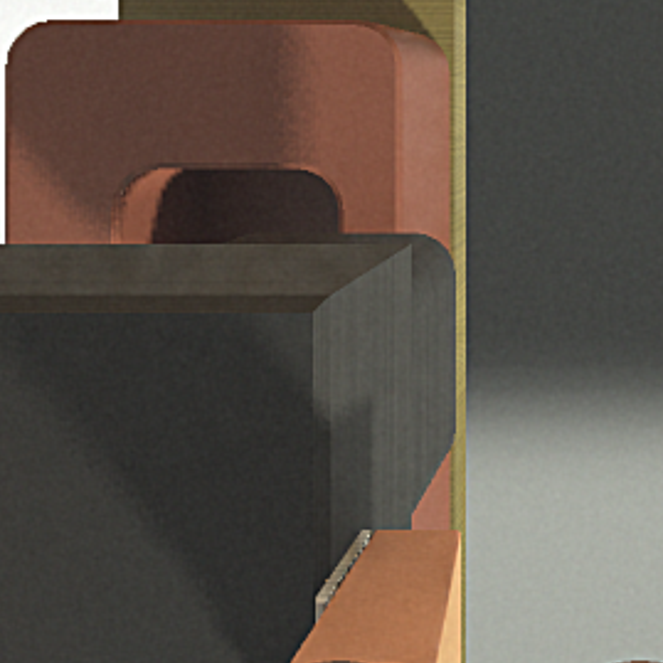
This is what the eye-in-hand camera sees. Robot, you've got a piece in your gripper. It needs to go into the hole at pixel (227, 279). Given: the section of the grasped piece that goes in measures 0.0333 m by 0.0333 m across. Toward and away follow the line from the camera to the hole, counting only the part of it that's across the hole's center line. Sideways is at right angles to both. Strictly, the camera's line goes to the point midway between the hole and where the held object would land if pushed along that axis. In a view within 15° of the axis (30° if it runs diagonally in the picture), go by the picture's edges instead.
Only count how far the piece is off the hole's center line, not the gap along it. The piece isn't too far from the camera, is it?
No, it isn't.

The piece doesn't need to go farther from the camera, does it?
Yes, it does.

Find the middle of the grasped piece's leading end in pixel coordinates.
x=337, y=351

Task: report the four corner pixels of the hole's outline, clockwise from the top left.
x=117, y=169, x=337, y=169, x=337, y=389, x=117, y=389

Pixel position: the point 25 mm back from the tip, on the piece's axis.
x=292, y=388

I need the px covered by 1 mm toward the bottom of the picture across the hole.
6.5

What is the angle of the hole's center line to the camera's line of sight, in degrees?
18

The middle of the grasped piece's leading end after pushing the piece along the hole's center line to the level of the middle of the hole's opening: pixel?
x=364, y=329
